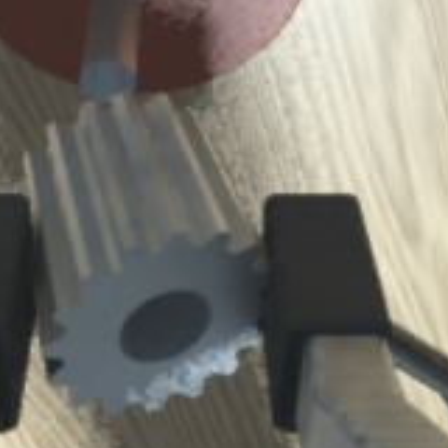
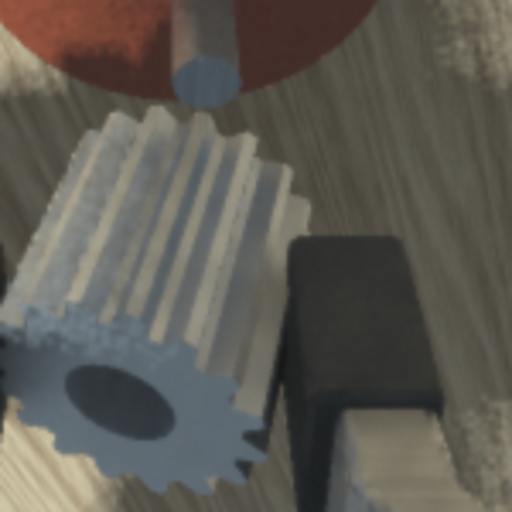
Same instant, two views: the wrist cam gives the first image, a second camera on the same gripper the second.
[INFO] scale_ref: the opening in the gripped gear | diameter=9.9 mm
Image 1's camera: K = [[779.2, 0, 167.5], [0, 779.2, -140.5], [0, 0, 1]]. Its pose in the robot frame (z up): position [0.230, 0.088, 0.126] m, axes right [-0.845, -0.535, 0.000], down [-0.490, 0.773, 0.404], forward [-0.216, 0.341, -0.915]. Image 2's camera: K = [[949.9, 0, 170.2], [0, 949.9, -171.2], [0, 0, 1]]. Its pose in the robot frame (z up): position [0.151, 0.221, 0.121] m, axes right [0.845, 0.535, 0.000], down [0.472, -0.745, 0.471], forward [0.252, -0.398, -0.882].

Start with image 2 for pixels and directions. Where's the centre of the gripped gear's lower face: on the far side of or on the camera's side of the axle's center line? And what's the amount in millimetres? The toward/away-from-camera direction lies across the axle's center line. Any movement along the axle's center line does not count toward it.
0 mm
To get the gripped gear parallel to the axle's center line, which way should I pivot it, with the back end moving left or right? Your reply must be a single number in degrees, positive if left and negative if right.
-17
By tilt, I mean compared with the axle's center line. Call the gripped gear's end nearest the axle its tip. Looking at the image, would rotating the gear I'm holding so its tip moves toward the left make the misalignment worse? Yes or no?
No
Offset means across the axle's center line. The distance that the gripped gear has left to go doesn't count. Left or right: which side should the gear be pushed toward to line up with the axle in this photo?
right
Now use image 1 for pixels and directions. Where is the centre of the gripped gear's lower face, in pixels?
(116, 174)
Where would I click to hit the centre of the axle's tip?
(107, 82)
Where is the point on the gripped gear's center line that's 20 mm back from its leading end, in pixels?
(162, 314)
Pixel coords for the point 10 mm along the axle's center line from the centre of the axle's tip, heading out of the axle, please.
(102, 131)
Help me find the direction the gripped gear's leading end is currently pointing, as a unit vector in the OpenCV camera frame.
[-0.29, -0.36, 0.88]
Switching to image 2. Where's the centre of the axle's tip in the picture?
(206, 82)
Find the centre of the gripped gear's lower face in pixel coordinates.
(189, 198)
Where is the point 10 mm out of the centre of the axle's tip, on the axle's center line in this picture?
(209, 147)
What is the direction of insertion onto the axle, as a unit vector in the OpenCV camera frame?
[0.00, -0.47, 0.88]
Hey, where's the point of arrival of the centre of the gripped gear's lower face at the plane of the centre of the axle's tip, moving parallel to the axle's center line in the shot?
(186, 80)
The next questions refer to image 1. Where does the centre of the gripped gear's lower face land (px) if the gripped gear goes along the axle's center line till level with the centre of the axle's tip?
(123, 83)
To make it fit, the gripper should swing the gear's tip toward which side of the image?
Right
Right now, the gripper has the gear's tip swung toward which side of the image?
Left
